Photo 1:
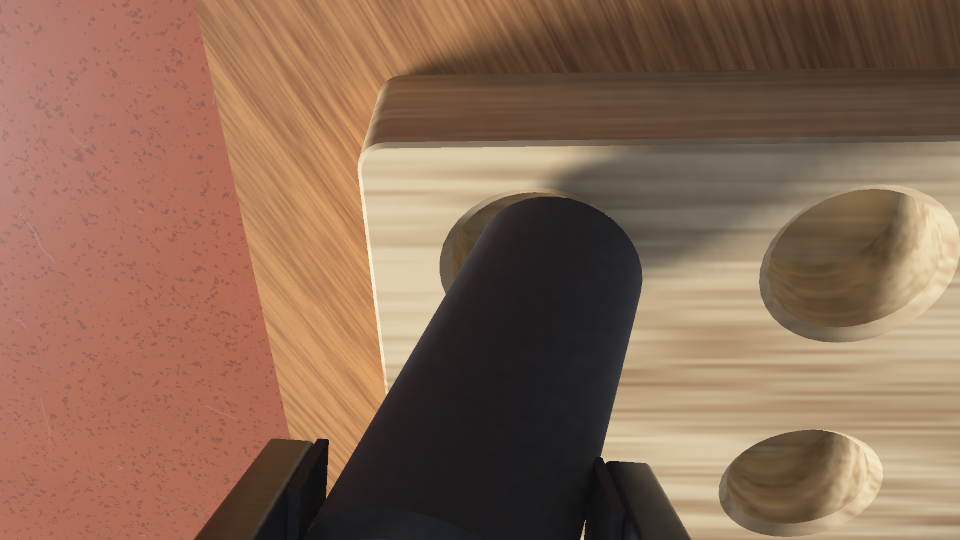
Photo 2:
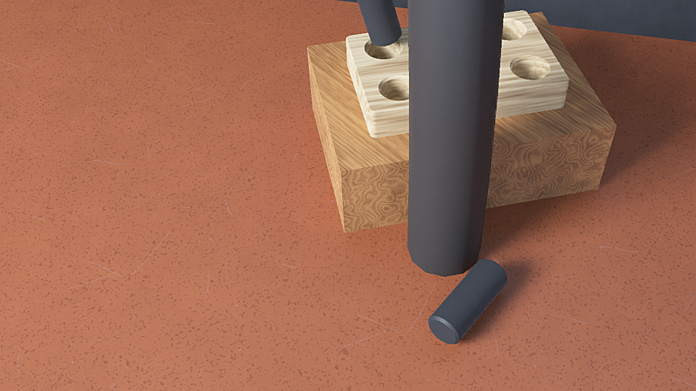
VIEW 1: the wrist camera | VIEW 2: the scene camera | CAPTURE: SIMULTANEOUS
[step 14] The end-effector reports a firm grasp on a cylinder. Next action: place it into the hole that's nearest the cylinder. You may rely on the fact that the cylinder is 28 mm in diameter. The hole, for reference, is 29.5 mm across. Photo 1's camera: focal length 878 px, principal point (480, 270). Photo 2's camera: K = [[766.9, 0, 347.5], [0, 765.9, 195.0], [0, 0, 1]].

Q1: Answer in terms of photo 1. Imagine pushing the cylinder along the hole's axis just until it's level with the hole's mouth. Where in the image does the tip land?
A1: (557, 246)
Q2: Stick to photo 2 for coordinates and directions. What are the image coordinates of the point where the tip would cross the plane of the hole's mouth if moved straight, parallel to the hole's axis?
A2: (386, 43)
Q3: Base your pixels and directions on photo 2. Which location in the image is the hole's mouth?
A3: (383, 47)
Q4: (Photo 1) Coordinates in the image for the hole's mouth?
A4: (534, 270)
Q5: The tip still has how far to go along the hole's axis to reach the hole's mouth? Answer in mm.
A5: 6.0 mm
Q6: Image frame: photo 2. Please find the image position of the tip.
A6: (386, 37)
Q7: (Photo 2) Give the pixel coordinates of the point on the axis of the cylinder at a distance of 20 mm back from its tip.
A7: (380, 18)
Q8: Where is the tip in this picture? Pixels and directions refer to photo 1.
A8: (559, 266)
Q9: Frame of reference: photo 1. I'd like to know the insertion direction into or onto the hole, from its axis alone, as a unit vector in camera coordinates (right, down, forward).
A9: [0.03, -0.58, 0.81]
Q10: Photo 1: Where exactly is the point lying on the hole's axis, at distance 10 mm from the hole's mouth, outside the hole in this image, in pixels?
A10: (535, 305)
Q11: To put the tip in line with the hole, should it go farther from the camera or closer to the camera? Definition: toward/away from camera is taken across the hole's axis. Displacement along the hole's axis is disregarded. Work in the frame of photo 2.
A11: closer
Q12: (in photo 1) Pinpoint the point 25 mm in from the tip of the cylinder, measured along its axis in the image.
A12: (523, 354)
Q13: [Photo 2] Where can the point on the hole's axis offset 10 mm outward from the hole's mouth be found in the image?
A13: (383, 37)
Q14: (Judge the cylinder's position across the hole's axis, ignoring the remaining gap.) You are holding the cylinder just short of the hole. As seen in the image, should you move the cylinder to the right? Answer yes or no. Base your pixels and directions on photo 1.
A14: No
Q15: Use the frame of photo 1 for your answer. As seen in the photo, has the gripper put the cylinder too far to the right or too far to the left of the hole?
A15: It has put it too far to the right.
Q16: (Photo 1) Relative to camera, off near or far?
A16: Near
